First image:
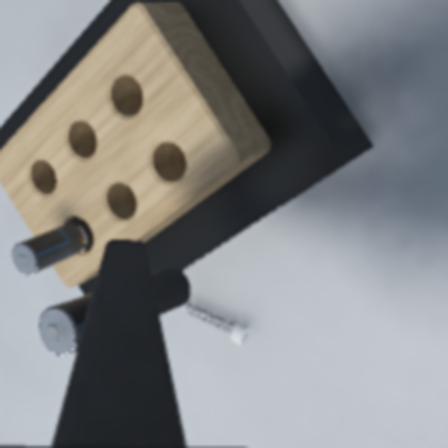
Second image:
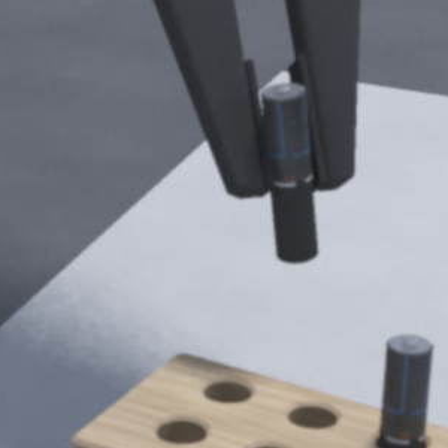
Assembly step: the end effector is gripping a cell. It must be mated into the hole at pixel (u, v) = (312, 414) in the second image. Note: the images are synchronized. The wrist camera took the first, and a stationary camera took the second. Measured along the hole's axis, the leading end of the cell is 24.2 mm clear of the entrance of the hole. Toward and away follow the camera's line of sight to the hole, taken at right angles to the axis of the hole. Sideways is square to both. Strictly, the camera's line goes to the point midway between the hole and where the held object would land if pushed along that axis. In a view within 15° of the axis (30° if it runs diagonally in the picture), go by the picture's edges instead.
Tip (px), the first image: [174, 287]
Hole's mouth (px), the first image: [119, 201]
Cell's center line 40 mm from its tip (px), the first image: [69, 326]
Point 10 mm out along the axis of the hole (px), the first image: [99, 210]
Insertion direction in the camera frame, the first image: [0.55, -0.31, 0.78]
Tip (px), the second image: [297, 254]
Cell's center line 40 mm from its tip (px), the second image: [284, 106]
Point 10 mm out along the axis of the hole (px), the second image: [315, 376]
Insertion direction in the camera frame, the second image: [-0.03, 0.92, 0.39]
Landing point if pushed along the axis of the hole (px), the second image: [292, 342]
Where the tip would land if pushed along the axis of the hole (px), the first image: [220, 257]
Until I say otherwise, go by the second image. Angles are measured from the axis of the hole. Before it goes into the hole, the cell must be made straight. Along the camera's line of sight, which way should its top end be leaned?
Away from the camera
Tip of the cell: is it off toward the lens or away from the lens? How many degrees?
Away from the lens, 4.1°
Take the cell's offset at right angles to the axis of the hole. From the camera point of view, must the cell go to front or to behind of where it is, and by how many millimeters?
To front, 36.4 mm
